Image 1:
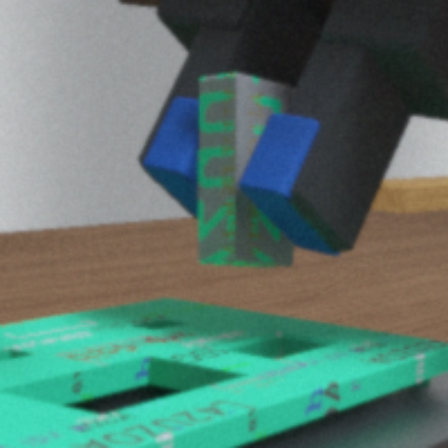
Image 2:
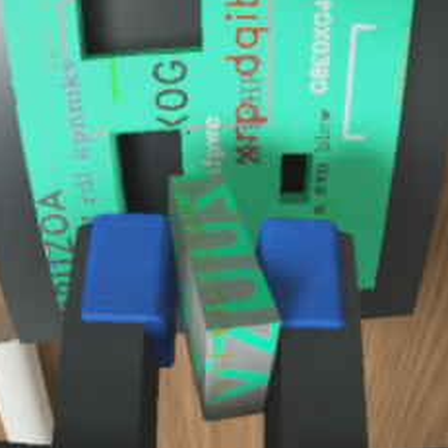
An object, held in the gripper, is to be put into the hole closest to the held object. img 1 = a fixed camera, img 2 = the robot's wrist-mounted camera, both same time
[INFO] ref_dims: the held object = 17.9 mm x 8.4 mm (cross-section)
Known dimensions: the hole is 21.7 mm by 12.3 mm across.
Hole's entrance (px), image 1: [278, 345]
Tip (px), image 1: [246, 265]
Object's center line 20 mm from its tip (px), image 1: [247, 154]
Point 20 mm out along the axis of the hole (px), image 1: [284, 235]
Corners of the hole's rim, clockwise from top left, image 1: [216, 348], [281, 332], [337, 342], [274, 358]
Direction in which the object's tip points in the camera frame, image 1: [-0.01, 1.00, 0.07]
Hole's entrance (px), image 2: [151, 186]
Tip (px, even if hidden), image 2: [194, 219]
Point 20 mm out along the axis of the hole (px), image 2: [146, 244]
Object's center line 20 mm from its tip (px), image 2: [218, 304]
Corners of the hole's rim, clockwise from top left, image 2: [113, 135], [181, 130], [187, 234], [126, 238]
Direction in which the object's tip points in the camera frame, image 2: [-0.26, -0.68, 0.69]
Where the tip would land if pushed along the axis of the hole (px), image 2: [192, 183]
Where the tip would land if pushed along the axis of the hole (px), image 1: [243, 339]
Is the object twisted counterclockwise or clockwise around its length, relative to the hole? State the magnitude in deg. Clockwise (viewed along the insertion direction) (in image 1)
4° clockwise
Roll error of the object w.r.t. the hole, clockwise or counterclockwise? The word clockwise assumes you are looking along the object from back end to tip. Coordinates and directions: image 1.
Clockwise
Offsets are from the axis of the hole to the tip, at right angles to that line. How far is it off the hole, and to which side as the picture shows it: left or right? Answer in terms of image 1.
6.5 mm to the left
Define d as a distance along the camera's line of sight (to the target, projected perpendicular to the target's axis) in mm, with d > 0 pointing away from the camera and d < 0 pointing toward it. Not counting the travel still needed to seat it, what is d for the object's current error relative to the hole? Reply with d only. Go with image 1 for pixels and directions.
3.9
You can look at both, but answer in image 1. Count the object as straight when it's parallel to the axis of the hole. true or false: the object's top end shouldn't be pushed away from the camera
true
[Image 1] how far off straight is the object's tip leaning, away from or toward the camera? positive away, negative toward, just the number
-10°
